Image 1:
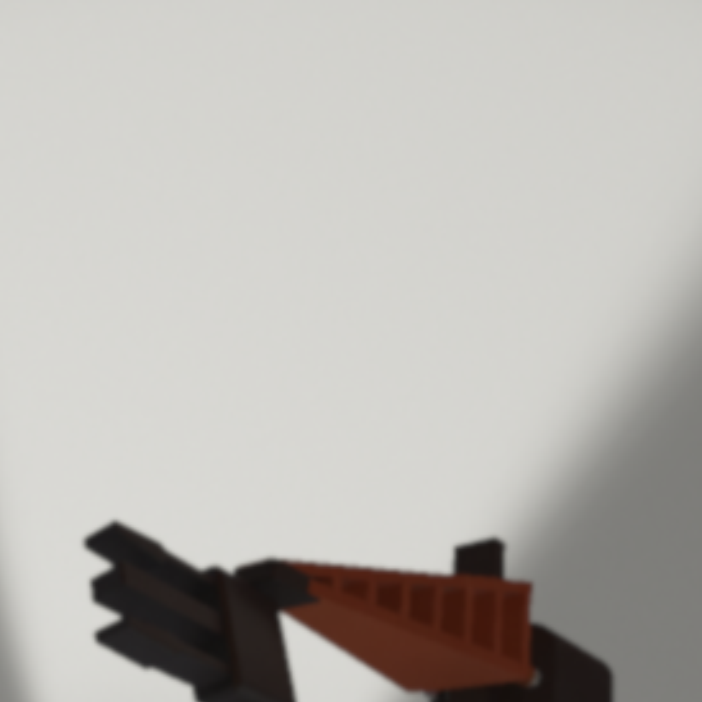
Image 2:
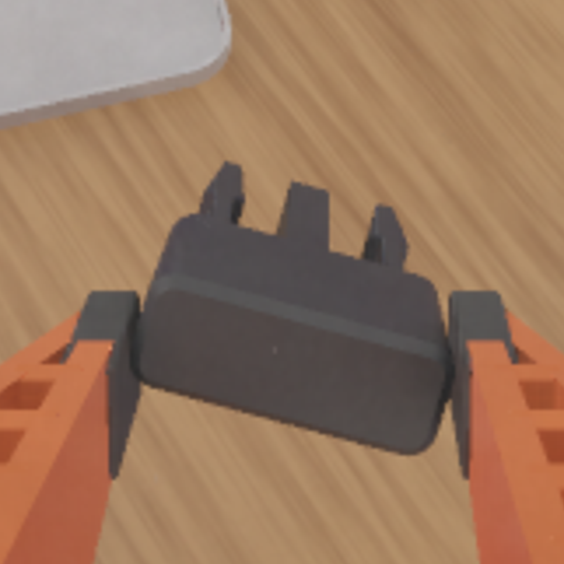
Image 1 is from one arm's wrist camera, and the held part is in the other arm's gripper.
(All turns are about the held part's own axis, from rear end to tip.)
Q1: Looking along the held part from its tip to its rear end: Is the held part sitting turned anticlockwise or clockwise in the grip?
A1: Anticlockwise
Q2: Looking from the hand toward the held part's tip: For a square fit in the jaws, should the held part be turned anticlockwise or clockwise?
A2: Anticlockwise
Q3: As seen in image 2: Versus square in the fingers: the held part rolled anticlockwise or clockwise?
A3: Clockwise
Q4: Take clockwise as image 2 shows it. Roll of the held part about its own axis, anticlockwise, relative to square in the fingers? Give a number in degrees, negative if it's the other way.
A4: -16.0
